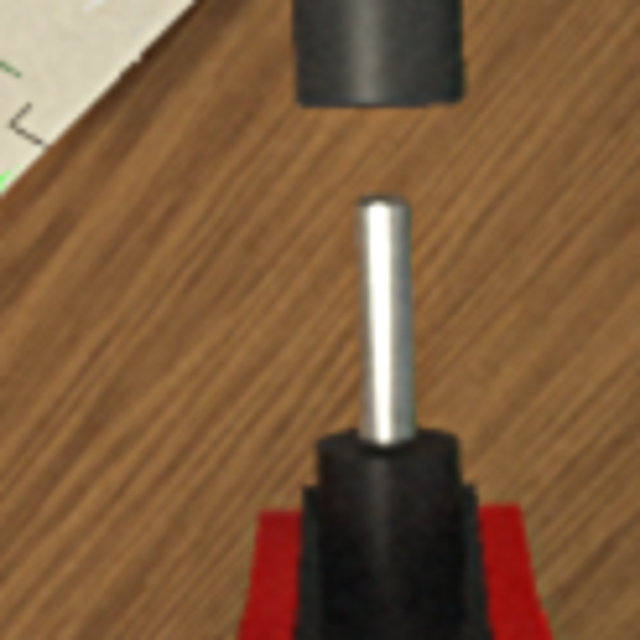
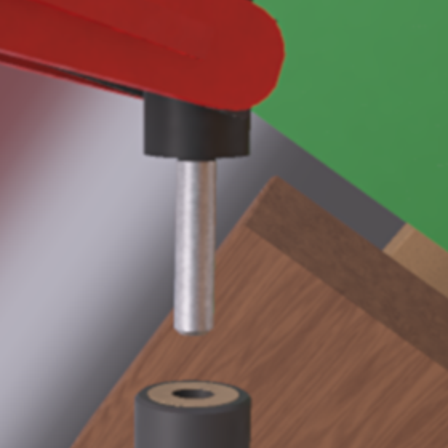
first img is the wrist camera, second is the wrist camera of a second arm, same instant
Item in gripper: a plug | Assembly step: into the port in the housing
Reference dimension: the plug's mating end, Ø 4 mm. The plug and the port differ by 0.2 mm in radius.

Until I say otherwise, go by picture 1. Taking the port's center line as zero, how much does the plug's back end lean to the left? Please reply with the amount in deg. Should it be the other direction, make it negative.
0
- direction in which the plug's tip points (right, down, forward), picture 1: [-0.02, -0.99, -0.12]
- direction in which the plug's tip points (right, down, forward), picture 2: [0.00, 0.98, 0.22]
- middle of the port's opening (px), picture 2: (193, 394)
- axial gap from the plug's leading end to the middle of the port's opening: 6.4 mm
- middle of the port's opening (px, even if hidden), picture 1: (379, 105)
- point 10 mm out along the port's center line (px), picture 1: (383, 245)
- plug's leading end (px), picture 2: (193, 332)
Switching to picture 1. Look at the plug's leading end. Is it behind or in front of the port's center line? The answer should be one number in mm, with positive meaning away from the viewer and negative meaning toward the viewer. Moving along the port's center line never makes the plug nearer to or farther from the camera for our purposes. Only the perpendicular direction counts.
0.0
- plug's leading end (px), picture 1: (382, 195)
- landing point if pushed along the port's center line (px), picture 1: (379, 105)
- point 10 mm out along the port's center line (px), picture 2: (194, 298)
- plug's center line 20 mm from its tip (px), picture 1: (388, 469)
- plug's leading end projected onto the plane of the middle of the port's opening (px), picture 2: (193, 394)
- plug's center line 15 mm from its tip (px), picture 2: (196, 184)
